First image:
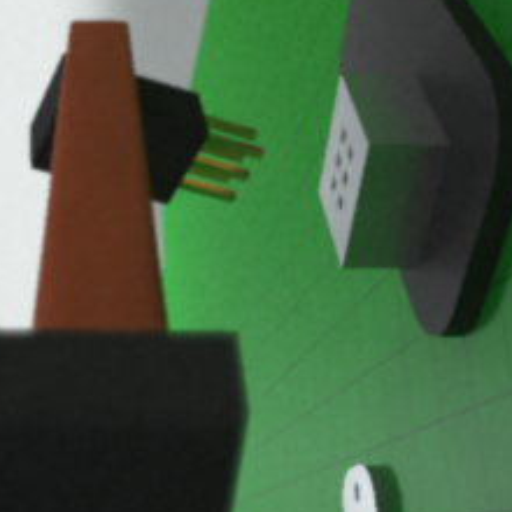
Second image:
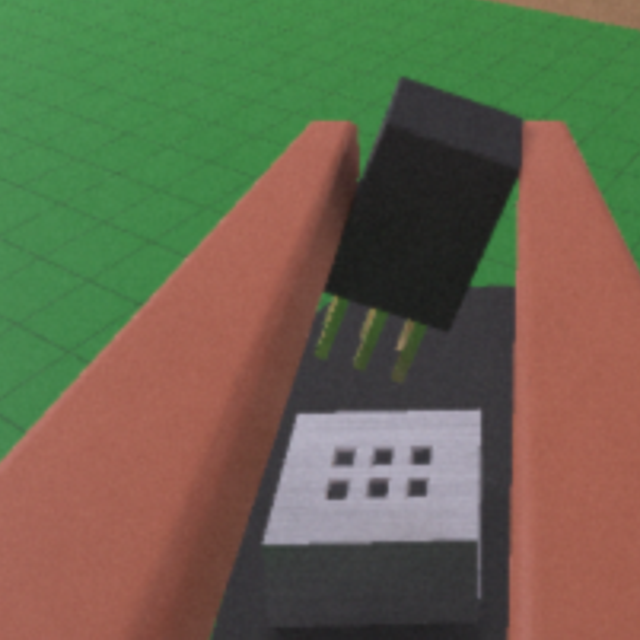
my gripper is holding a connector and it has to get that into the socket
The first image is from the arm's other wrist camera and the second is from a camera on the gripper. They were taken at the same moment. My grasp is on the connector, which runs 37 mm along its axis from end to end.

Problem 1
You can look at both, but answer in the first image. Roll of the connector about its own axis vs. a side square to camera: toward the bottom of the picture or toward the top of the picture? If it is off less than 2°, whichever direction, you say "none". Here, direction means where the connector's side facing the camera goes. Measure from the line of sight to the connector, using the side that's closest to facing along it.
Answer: down
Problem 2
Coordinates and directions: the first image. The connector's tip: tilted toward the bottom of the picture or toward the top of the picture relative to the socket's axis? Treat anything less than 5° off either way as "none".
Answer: down
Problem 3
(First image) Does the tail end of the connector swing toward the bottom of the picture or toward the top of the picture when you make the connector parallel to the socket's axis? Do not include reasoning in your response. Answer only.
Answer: down
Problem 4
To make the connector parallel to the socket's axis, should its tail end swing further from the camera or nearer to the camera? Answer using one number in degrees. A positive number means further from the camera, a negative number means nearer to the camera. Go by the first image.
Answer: +17
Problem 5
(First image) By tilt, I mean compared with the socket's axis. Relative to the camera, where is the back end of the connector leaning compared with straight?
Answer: Toward the camera
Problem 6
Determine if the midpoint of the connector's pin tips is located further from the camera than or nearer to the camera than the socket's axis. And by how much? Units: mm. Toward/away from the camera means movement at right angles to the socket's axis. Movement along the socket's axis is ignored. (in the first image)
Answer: 4.0 mm further
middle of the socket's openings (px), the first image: (341, 170)
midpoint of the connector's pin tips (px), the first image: (244, 166)
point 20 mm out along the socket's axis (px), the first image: (222, 168)
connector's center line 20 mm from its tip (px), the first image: (138, 136)
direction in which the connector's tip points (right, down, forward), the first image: [0.92, 0.26, 0.28]
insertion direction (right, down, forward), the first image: [1.00, 0.02, 0.00]
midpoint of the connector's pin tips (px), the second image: (363, 350)
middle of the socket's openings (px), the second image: (380, 471)
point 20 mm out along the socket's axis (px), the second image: (374, 339)
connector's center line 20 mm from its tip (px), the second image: (413, 229)
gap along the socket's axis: 15.7 mm
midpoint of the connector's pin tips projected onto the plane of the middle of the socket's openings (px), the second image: (368, 451)
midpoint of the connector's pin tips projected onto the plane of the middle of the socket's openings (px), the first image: (335, 167)
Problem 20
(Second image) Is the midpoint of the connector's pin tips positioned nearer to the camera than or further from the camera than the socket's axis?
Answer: further
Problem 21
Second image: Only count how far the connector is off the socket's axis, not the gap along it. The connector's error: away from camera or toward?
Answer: Away from the camera.
